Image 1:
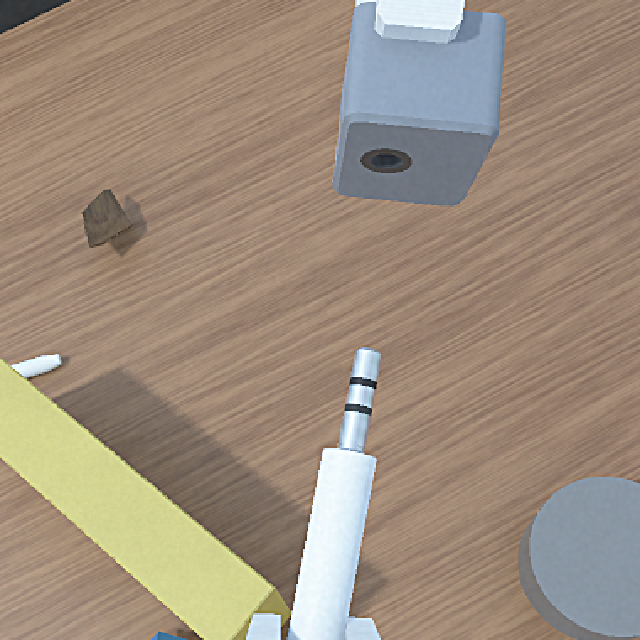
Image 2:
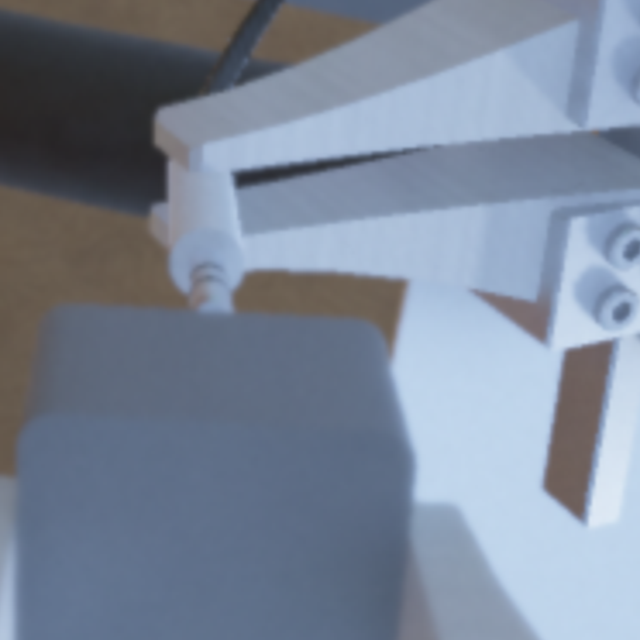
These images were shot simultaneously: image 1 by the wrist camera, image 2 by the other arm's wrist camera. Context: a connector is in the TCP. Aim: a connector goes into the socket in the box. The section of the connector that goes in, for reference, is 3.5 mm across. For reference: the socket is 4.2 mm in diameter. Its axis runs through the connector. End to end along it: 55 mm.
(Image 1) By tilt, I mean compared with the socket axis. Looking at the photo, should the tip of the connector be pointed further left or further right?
It should be pointed further left.
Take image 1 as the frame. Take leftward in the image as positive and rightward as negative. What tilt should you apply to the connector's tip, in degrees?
5°
